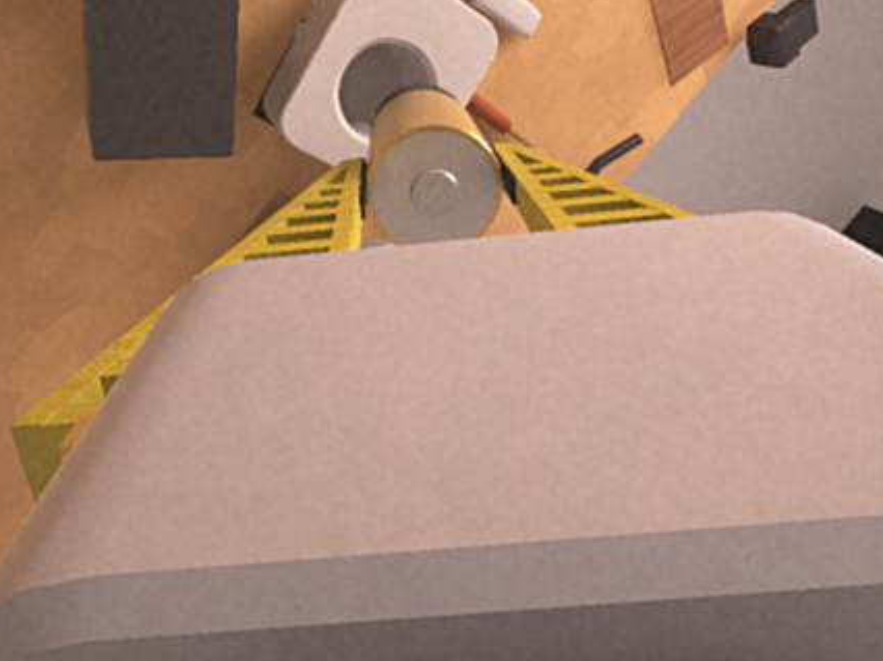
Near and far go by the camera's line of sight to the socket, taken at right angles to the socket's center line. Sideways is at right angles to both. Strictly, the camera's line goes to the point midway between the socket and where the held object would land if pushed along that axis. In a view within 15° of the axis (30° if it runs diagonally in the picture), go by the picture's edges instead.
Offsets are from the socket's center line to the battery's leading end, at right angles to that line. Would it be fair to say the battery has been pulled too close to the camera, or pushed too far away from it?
pushed
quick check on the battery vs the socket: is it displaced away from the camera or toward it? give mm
away from the camera, 8 mm
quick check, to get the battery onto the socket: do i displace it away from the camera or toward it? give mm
toward the camera, 8 mm
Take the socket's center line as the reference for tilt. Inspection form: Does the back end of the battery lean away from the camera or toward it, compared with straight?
The back end leans 17° toward the camera.
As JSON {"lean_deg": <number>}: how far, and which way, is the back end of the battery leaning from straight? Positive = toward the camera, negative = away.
{"lean_deg": 17}
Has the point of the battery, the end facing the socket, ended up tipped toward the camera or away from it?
Away from it
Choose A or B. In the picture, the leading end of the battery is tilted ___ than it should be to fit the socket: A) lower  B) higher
B
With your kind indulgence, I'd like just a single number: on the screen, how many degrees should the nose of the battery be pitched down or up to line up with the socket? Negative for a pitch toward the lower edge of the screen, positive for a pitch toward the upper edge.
-9°
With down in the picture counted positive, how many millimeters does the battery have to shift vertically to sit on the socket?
-6 mm
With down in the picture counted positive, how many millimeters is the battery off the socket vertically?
6 mm
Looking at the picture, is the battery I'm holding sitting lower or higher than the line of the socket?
lower
